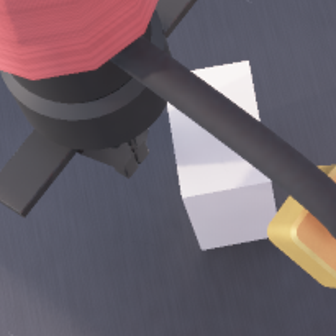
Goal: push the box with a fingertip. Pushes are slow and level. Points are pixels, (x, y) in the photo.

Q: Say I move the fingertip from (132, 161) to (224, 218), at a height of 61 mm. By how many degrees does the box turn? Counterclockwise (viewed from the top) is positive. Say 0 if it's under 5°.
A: 31
